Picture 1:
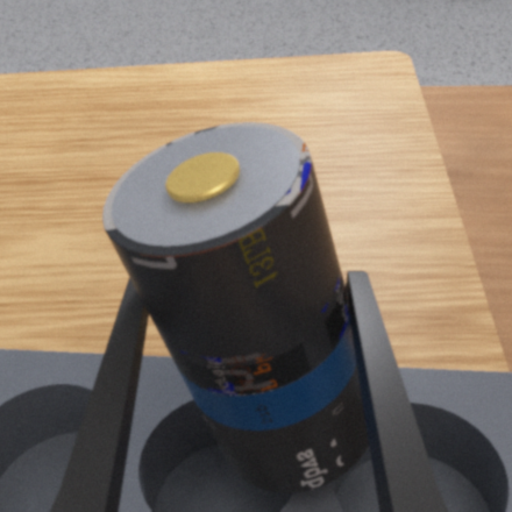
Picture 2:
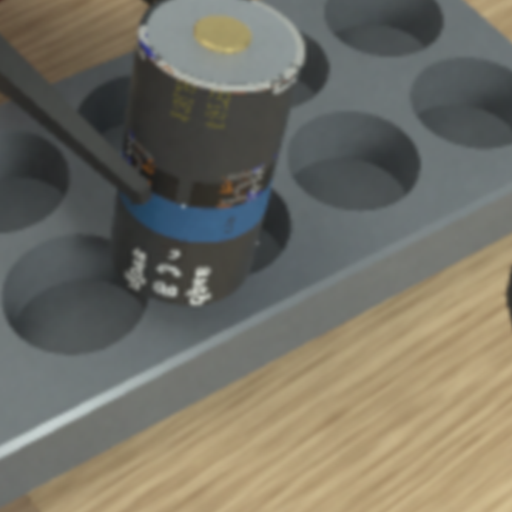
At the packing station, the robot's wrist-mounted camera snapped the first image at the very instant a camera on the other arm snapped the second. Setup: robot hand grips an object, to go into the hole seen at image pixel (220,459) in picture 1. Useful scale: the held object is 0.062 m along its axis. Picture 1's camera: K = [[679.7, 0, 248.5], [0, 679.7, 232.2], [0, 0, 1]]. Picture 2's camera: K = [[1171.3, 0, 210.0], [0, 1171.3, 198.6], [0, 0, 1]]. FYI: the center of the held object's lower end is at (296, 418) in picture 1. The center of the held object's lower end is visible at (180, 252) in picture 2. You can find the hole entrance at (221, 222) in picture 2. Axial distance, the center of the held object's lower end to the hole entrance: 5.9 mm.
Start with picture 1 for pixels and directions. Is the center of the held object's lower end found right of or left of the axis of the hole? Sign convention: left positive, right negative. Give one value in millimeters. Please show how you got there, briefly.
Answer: Lower end at (296, 418), hole at (220, 459)
Gap along the axis ≈ 5.9 mm
Pushed straight in, it lands at (297, 436)
Its miss has a component of 79.5 px right
Scale that way ≈ 4.81 px/mm
Offset = 79.5 / 4.81 = 16.5 mm
Final answer: -16.5

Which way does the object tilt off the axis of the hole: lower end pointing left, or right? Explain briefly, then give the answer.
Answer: Lower end at (296, 418)
50 mm back along its center line: (225, 235)
If it were straight, that would be at (282, 224)
The difference has a component of 57.9 px left
At about 6.24 px/mm, that's 57.9 / 6.24 = 9.3 mm
Its tail end leans asin(9.3 / 50) = 11° that way, so its lower end points right
Final answer: Right

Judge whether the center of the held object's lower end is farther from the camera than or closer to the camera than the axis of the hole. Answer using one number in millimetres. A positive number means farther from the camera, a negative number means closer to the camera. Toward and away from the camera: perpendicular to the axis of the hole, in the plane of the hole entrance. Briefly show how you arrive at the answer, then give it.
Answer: Picture 1: lower end at (296, 418), hole at (220, 459)
Picture 2: lower end at (180, 252), hole at (221, 222)
Let g be the gap along the axis, d the offset away from picture 1's camera, and s the offset to the right in picture 1
s ≈ 16.5 mm
In picture 1 it looks 4.3 mm out along the axis: 0.57 g + 0.82 d - 0.08 s = 4.3
In picture 2 it looks -7.3 mm out along the axis: 0.62 g - 0.53 d - 0.58 s = -7.3
Solving: g = 6.0 mm, d = 2.7 mm
Final answer: 2.7
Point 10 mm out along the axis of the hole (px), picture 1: (214, 429)
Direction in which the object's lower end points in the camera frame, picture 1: [0.27, 0.75, 0.60]
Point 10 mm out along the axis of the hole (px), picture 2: (222, 195)
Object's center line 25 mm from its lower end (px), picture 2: (195, 172)
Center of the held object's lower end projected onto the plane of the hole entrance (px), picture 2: (180, 268)
